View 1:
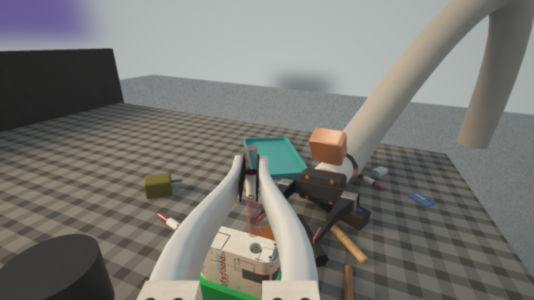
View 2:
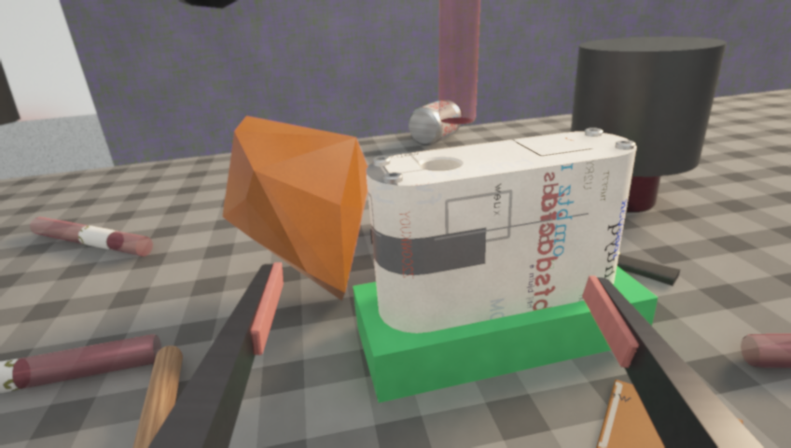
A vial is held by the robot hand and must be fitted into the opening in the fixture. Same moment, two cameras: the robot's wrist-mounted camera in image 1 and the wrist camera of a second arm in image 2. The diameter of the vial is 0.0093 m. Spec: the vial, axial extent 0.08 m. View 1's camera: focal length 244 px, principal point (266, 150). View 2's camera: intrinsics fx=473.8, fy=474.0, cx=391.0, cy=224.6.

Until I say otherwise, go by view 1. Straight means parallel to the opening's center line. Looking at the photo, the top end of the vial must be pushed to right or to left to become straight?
right

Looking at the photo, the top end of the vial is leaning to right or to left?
left

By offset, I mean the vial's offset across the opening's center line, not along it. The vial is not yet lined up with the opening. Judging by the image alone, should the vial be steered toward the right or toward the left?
Toward the right

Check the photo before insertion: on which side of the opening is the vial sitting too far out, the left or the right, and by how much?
The left, 3 mm

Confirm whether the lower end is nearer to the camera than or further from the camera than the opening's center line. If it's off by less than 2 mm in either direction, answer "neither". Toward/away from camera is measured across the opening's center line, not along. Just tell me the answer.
Further

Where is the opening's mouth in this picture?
(256, 247)

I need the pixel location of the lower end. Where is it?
(253, 234)

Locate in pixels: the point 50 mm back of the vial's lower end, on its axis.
(251, 183)

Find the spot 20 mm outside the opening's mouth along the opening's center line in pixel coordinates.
(256, 229)

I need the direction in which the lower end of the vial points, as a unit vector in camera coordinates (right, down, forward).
[0.00, 0.91, 0.42]

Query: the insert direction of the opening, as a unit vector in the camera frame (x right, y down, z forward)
[-0.04, 0.91, 0.42]

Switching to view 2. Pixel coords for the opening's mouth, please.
(440, 163)

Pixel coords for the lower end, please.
(456, 120)

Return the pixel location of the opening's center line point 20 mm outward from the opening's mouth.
(438, 87)

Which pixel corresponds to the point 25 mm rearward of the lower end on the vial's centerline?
(459, 13)

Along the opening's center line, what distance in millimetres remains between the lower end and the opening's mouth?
12 mm

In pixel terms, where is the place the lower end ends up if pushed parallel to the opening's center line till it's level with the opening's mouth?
(457, 164)

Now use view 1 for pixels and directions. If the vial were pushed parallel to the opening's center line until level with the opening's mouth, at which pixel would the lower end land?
(253, 244)

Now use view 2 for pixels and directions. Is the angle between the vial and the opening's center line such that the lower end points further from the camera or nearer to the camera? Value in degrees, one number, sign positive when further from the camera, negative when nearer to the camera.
-1
